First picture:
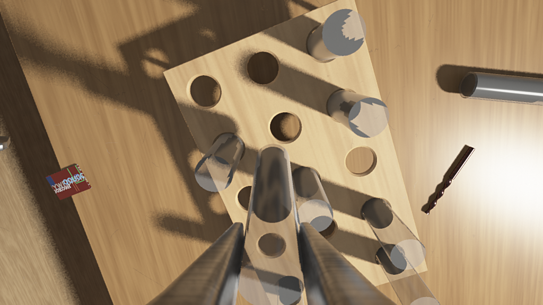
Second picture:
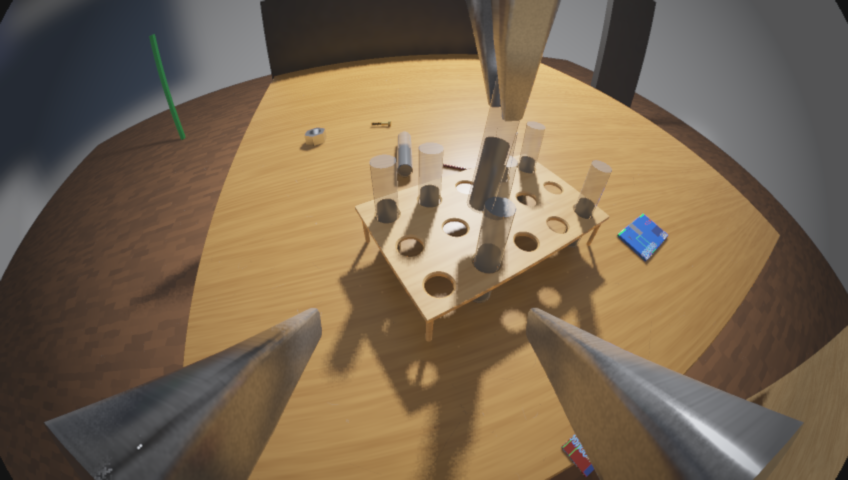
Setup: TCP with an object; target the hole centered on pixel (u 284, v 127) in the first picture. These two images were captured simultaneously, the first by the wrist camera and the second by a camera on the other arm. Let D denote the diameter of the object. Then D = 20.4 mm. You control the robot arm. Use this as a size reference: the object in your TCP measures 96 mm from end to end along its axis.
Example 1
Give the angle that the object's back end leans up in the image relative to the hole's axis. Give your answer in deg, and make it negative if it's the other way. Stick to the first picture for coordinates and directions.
-5.8

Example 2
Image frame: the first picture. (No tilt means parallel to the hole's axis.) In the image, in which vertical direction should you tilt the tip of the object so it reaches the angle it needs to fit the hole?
Down

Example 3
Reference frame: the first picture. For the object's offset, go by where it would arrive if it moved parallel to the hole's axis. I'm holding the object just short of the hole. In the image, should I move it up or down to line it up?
up

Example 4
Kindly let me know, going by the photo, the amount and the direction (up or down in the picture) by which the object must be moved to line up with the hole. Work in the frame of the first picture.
Up, 14.1 mm
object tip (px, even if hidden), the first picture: (272, 158)
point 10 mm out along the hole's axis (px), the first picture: (285, 130)
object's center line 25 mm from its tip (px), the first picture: (272, 177)
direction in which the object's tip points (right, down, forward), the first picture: [0.01, -0.37, 0.93]
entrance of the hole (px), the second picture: (455, 227)
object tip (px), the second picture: (479, 205)
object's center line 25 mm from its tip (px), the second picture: (487, 178)
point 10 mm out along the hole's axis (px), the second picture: (456, 218)
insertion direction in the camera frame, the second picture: [-0.01, 0.70, 0.72]
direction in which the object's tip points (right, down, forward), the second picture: [-0.11, 0.70, 0.71]
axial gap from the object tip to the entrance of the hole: 28.1 mm
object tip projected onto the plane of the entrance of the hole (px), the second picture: (474, 232)
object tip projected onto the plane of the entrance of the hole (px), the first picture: (272, 147)

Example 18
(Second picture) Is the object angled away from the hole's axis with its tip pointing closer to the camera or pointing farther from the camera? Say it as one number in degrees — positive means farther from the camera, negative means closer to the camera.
-1.8

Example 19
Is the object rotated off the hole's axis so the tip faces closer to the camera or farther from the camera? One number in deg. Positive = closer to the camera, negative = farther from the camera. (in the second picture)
1.8
